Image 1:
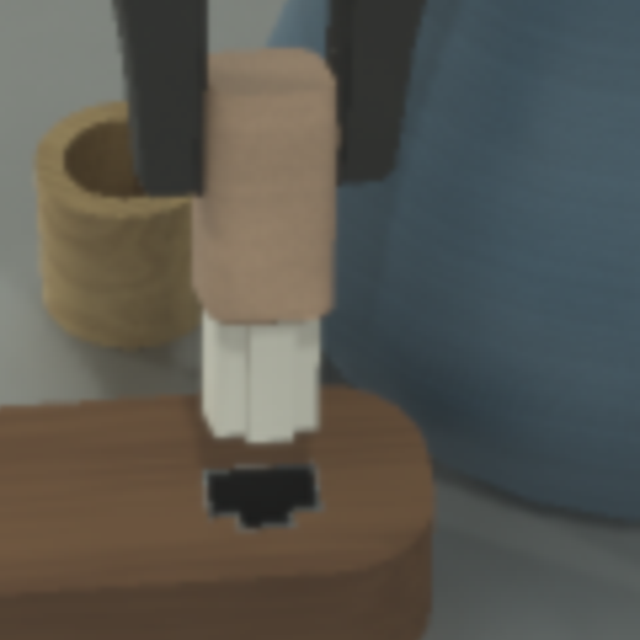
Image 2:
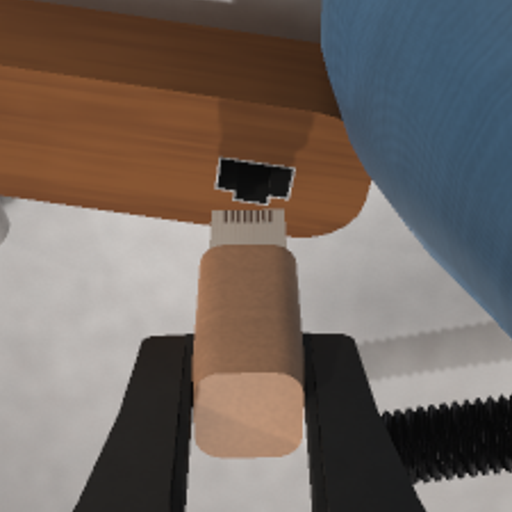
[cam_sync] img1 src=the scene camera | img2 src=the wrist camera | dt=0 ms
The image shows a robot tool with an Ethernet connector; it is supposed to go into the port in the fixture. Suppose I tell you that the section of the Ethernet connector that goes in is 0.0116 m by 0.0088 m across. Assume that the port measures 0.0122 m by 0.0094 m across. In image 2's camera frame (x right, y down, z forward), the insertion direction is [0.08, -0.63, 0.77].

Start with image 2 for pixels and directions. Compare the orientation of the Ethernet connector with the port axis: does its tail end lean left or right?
right
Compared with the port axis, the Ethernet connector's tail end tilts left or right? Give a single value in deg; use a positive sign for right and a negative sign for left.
4
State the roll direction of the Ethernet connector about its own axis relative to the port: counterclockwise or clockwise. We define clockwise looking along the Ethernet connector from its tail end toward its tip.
counterclockwise
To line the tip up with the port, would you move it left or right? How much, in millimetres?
right, 0.2 mm
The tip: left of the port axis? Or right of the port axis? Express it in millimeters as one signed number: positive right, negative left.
-0.2
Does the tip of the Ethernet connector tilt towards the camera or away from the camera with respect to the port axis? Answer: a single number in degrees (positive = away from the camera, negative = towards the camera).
17
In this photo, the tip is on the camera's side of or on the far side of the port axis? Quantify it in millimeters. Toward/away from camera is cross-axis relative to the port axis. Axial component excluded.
camera's side, 0.1 mm
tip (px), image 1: (259, 421)
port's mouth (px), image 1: (262, 490)
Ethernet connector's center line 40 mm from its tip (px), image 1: (266, 88)
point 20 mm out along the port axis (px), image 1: (260, 361)
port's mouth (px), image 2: (254, 178)
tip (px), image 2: (248, 226)
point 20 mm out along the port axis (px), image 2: (243, 273)
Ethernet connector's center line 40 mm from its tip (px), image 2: (248, 404)
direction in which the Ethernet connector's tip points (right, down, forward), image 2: [-0.02, -0.39, 0.92]
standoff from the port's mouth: 10.7 mm
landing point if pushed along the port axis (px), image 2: (253, 178)
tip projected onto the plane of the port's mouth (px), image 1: (260, 490)
